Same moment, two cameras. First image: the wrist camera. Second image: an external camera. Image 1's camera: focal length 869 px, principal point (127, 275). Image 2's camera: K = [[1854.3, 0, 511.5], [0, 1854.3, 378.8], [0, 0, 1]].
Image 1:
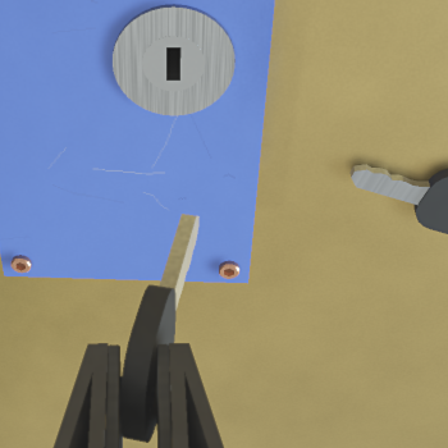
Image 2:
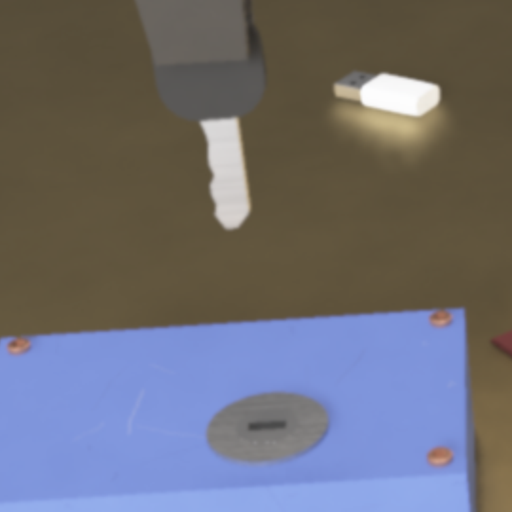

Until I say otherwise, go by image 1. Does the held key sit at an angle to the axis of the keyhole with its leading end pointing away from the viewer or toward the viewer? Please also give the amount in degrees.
1 degree toward
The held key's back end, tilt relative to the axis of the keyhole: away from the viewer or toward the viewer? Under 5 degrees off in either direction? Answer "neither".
neither
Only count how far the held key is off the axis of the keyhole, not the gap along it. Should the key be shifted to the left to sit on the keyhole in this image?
Yes
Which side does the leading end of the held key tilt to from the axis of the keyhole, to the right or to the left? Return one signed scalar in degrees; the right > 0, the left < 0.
+10
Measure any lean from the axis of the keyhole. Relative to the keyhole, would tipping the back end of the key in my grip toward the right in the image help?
Yes
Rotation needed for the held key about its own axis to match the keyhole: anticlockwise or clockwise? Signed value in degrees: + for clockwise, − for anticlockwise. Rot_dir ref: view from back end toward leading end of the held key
0
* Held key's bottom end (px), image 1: (191, 220)
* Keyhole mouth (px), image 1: (173, 64)
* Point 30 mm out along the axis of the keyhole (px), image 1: (168, 145)
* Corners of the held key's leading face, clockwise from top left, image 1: (184, 214), (199, 216), (198, 226), (184, 223)
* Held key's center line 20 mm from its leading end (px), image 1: (167, 301)
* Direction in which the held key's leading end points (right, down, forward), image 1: [0.24, -0.69, 0.68]
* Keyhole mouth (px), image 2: (267, 425)
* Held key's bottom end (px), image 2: (232, 226)
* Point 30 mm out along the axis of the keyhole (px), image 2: (248, 307)
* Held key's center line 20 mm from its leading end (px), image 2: (218, 129)
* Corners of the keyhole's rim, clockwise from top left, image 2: (249, 422), (286, 420), (285, 428), (247, 431)
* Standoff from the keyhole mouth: 52 mm
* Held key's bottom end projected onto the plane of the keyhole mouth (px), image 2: (266, 438)
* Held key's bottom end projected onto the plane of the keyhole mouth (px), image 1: (196, 63)
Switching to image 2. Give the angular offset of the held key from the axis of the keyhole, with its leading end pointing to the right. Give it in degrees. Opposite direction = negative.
-1
